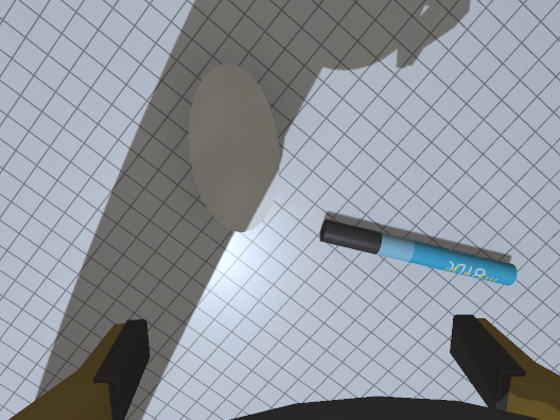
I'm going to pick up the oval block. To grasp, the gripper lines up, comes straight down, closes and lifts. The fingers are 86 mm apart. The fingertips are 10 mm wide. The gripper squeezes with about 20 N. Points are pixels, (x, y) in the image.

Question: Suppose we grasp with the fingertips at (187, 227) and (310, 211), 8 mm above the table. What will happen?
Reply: A finger catches its edge, and pushes it aside.
